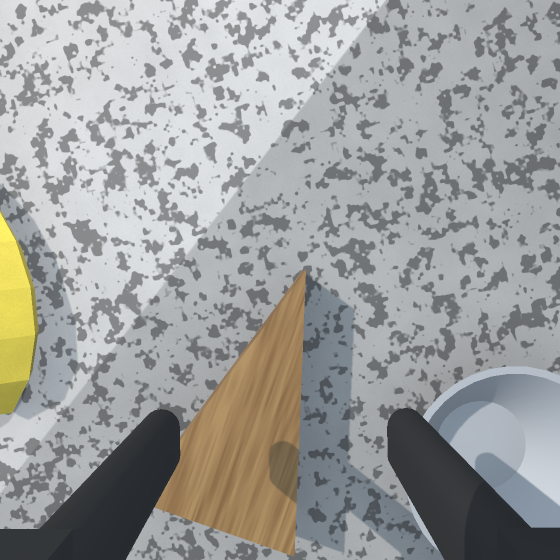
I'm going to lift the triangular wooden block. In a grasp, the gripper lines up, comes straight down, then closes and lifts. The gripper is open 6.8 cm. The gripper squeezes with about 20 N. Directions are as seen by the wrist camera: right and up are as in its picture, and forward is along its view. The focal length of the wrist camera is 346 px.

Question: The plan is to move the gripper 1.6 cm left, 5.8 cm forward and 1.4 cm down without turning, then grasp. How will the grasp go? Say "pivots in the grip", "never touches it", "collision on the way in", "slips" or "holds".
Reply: holds

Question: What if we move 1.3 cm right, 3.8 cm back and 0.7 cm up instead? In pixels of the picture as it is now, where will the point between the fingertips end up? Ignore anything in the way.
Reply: (343, 483)

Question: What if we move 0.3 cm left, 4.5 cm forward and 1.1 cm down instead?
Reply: (275, 416)

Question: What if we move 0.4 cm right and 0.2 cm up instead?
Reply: (295, 431)

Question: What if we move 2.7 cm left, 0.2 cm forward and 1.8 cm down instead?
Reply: (202, 488)

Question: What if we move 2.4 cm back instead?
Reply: (284, 480)

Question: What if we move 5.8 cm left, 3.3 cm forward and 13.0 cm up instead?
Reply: (148, 100)

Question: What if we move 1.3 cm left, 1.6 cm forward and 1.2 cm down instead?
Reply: (249, 452)
